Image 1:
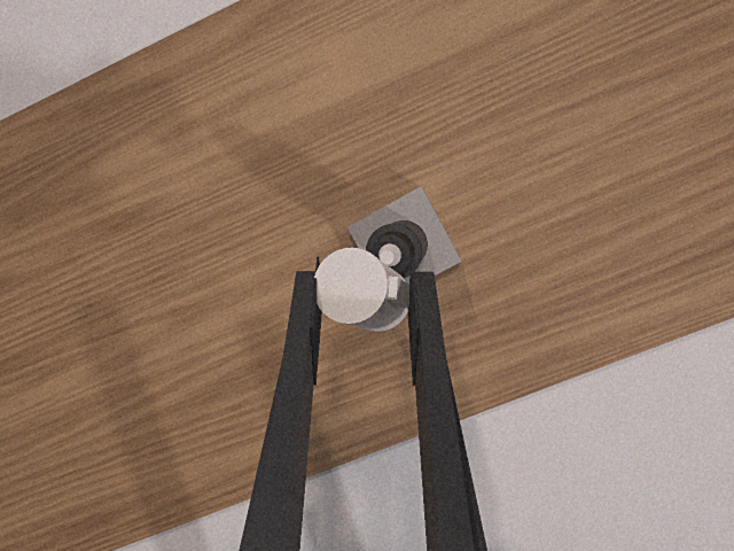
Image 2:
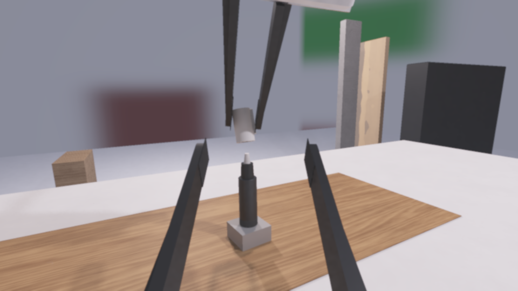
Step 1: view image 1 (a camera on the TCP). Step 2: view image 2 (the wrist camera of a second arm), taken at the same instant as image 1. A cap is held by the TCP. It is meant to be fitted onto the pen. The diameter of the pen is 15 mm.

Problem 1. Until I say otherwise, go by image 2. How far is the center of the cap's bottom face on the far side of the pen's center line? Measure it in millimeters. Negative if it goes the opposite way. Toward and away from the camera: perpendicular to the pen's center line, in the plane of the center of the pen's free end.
-11.4

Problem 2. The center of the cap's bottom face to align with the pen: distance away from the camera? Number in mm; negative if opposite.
11.4

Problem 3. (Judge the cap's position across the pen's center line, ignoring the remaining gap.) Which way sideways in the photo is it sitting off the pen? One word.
left

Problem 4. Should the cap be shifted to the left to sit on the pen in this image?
No

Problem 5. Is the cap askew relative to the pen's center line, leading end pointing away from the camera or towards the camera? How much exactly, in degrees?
Towards, 13°

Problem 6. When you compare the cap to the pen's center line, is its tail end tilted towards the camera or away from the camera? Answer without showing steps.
Away

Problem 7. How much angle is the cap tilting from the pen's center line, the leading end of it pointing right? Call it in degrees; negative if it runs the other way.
7
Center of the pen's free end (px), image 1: [386, 257]
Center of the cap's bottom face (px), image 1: [378, 299]
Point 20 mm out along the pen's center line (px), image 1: [380, 262]
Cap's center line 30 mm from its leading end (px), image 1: [353, 287]
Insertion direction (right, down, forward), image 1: [0.12, -0.10, 0.99]
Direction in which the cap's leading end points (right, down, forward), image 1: [0.24, 0.14, 0.96]
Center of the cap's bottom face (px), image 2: [245, 141]
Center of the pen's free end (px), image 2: [246, 153]
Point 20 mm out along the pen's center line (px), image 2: [246, 135]
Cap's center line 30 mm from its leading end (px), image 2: [241, 113]
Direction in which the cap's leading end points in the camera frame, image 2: [0.15, 0.99, -0.03]
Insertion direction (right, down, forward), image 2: [0.02, 0.98, 0.19]
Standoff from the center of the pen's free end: 14.7 mm
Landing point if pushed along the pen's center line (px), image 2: [246, 155]
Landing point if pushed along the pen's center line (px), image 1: [383, 292]

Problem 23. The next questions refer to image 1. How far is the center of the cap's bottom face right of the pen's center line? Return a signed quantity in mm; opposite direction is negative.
-1.0

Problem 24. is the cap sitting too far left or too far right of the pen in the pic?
too far left
